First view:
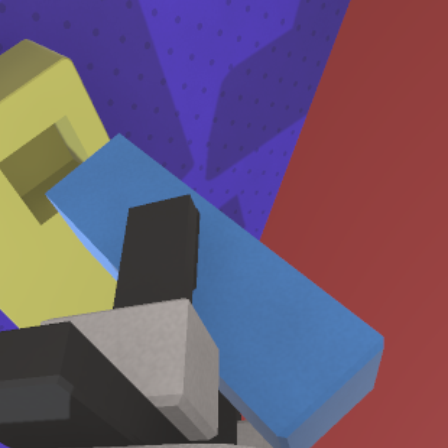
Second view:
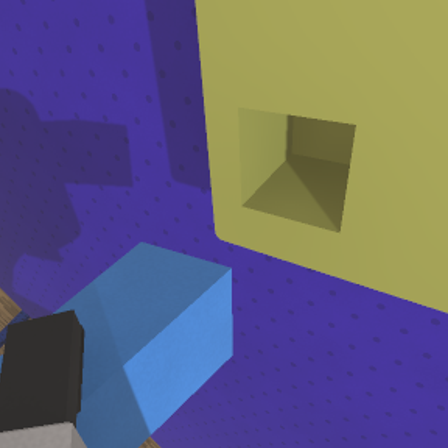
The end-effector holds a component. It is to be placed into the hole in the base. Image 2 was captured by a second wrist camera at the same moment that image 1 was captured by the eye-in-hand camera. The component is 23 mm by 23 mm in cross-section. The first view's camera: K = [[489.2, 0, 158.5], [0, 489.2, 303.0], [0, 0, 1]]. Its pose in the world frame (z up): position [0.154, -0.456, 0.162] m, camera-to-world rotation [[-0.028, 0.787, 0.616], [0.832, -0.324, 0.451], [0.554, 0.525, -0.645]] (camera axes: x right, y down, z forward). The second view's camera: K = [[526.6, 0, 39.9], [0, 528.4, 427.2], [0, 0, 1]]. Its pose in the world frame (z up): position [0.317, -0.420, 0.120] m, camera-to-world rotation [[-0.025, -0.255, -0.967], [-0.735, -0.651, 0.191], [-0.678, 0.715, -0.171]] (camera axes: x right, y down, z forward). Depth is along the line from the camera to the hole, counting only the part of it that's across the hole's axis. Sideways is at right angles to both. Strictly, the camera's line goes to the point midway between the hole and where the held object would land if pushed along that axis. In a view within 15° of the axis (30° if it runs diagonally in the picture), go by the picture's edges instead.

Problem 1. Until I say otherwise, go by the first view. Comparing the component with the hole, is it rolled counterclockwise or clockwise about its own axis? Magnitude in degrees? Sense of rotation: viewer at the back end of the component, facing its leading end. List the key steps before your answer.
Across its leading end, its midline runs from (67, 218) to (129, 166)
Matched to the hole, that would run from (66, 216) to (130, 168)
So it's rolled about 4° counterclockwise
=> 4° counterclockwise

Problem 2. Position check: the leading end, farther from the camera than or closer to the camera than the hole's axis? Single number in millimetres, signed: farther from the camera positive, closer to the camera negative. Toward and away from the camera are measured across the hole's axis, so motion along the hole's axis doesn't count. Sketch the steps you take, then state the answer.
The first view: leading end at (99, 192), hole at (52, 172)
The second view: leading end at (190, 296), hole at (290, 171)
Let g be the gap along the axis, d the offset away from the first view's camera, and s the offset downward in the first view
s ≈ -4.1 mm
In the first view it looks 11.8 mm out along the axis: 0.52 g + 0.86 d + 0.02 s = 11.8
In the second view it looks 29.5 mm out along the axis: 0.72 g - 0.42 d - 0.55 s = 29.5
Solving: g = 33.9 mm, d = -6.7 mm
=> -6.7

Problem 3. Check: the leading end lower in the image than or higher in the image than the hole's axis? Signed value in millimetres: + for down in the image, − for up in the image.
-4.1

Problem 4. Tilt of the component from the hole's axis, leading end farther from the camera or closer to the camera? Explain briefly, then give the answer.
Leading end at (99, 192)
50 mm back along its center line: (228, 311)
If it were straight, that would be at (222, 290)
The difference has a component of 19.8 px farther from the camera
At about 2.88 px/mm, that's 19.8 / 2.88 = 6.9 mm
Its back end leans asin(6.9 / 50) = 8° that way, so its leading end points closer to the camera
=> closer

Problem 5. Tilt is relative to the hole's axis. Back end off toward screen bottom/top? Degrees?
Toward screen bottom, 3°

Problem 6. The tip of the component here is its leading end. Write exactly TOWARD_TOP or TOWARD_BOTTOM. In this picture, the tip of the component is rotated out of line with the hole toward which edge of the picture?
TOWARD_TOP

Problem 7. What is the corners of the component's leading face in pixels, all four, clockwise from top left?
(48, 191), (115, 136), (142, 192), (84, 241)

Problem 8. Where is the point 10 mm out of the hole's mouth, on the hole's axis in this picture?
(66, 184)

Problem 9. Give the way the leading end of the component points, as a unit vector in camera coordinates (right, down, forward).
[-0.59, -0.61, 0.53]

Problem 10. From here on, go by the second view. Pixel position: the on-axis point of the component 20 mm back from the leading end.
(130, 349)

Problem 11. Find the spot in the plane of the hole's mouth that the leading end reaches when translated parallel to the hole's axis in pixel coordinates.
(281, 198)

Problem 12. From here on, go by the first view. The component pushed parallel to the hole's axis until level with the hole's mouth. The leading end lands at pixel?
(45, 149)

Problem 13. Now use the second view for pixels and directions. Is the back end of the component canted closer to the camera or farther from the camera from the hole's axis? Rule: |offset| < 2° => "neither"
closer

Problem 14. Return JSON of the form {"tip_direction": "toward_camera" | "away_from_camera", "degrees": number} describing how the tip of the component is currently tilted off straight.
{"tip_direction": "away_from_camera", "degrees": 7}
